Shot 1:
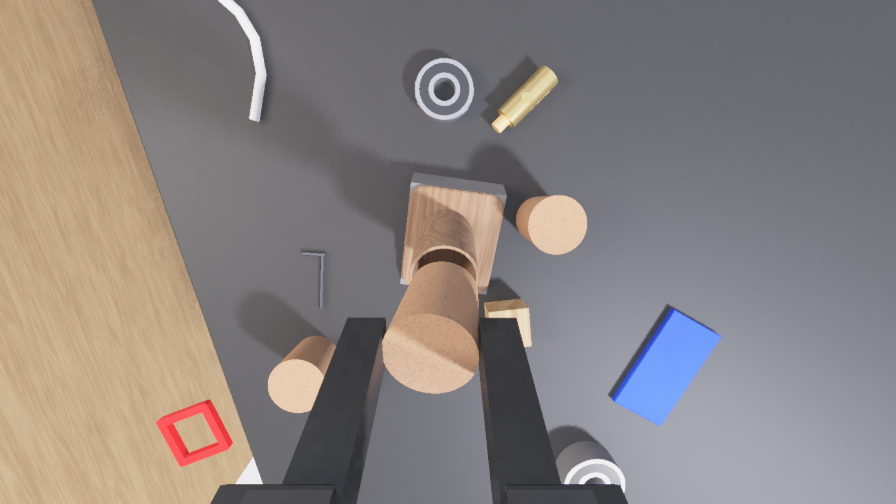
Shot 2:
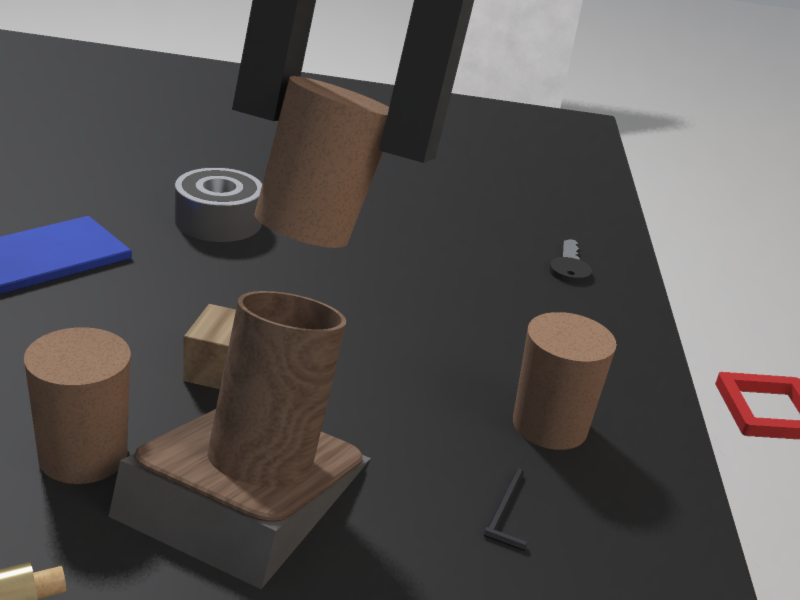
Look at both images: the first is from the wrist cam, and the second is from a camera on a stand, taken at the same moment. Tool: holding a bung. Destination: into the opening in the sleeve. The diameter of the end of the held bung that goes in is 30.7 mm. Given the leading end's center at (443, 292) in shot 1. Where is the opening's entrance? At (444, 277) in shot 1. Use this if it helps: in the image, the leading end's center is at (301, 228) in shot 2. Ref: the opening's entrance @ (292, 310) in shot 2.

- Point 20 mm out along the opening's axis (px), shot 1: (443, 298)
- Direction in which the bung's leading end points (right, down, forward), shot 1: [0.10, -0.42, 0.90]
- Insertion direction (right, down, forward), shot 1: [0.00, -0.42, 0.91]
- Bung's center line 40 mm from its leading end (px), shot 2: (342, 100)
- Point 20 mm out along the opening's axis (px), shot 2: (305, 250)
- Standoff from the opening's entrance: 28.4 mm
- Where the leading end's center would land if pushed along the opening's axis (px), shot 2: (282, 316)
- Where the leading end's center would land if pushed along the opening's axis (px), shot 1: (444, 262)
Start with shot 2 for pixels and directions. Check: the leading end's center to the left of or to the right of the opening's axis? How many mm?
Left, 2.6 mm
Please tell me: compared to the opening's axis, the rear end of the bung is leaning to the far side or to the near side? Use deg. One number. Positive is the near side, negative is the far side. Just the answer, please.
1.9
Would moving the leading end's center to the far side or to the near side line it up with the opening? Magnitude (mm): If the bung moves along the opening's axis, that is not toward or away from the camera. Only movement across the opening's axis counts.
Far side, 7.9 mm
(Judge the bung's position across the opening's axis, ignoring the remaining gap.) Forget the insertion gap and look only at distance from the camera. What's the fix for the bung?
Move it away from the camera.
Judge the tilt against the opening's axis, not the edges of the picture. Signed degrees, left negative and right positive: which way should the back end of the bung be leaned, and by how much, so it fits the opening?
-5.6°
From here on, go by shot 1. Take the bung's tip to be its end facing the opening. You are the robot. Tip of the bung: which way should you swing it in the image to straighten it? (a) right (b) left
b
